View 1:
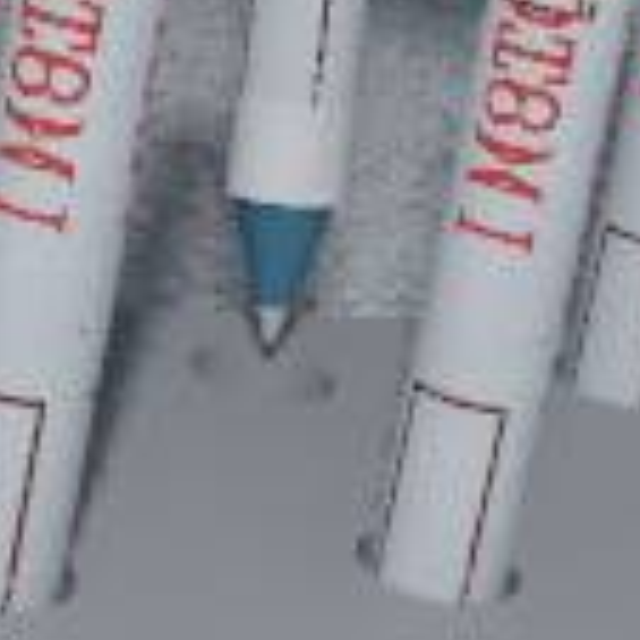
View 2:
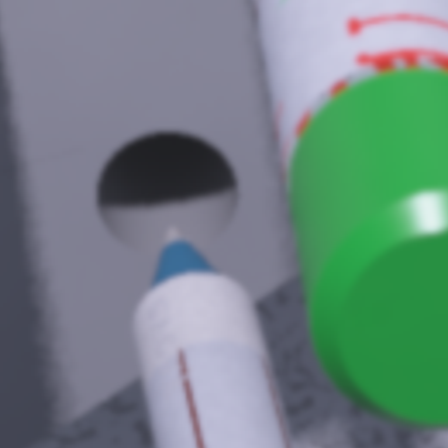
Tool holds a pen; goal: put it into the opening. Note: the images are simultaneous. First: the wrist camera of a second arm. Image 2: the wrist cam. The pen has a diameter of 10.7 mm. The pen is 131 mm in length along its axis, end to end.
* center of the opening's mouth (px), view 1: (261, 373)
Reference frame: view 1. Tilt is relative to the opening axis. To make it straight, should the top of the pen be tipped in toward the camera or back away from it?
It should be tipped 9 degrees in toward the camera.
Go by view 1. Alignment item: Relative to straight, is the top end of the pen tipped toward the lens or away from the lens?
The top end is tipped 9° away from the lens.
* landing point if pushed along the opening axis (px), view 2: (172, 221)
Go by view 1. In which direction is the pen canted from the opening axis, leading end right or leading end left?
right
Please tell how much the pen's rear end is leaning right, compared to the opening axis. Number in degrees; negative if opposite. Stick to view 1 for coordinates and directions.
-5
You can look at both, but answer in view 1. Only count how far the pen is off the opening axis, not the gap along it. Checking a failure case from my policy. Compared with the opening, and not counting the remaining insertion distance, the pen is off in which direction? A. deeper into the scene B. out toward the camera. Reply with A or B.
A
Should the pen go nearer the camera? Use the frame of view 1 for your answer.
Yes
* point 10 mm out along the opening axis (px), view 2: (170, 249)
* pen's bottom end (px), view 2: (172, 232)
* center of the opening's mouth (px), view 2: (167, 194)
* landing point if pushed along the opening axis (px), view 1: (264, 362)
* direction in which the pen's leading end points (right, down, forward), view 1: [-0.11, 0.99, 0.08]
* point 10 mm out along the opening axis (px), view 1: (283, 267)
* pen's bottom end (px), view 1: (269, 341)
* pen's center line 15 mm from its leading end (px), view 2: (197, 337)
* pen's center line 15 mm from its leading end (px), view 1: (287, 174)
